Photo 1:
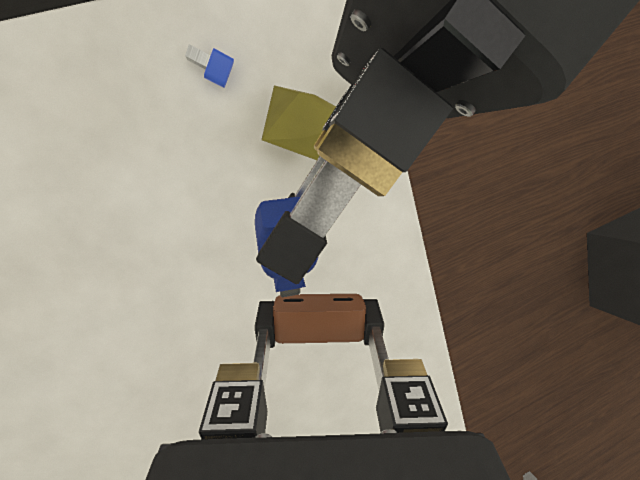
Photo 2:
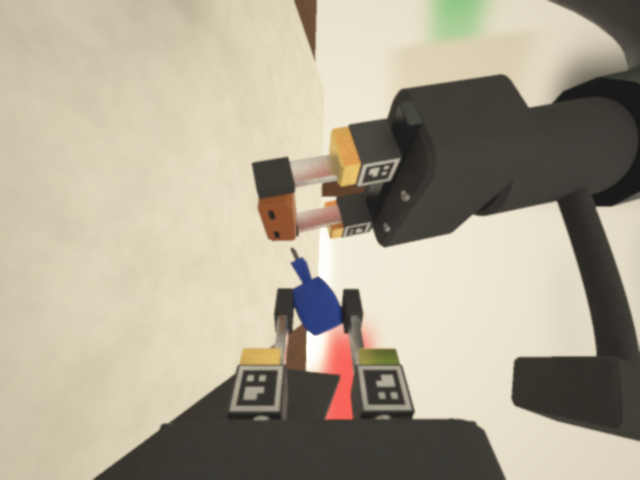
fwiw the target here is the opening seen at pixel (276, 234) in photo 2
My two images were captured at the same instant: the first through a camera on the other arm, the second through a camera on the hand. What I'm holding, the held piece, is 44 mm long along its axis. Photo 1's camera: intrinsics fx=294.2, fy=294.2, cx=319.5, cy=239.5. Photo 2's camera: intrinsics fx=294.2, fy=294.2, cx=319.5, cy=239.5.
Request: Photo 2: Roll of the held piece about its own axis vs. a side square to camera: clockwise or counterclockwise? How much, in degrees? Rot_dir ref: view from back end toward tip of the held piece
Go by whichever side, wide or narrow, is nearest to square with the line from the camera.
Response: Unclear from this view: probably between 9.0° clockwise and 20.0° counterclockwise. I'd look again from closer, or from another side.
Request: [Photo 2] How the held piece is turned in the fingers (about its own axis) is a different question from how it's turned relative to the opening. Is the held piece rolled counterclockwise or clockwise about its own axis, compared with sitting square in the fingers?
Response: counterclockwise
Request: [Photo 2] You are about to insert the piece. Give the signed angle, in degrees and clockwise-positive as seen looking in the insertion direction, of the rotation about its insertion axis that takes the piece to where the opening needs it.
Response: +11.9°
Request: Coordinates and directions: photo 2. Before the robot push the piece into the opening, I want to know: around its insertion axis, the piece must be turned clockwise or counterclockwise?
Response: Clockwise
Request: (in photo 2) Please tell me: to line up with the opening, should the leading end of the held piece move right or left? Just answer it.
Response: left
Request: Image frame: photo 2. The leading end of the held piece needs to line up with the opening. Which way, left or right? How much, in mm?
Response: left, 8.8 mm
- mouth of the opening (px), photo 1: (293,300)
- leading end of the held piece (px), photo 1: (290,294)
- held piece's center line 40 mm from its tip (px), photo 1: (284,220)
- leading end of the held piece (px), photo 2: (293,249)
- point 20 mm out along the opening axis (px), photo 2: (274,271)
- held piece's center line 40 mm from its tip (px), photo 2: (325,322)
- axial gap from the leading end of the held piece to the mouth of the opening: 8.0 mm
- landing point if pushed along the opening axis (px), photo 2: (293,235)
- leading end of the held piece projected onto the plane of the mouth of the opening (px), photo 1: (291,310)
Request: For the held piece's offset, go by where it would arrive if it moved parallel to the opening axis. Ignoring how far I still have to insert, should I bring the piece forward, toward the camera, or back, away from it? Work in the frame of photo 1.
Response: I should bring it back.
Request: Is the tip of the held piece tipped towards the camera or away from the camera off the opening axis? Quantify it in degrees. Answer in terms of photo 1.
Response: away, 24.3°
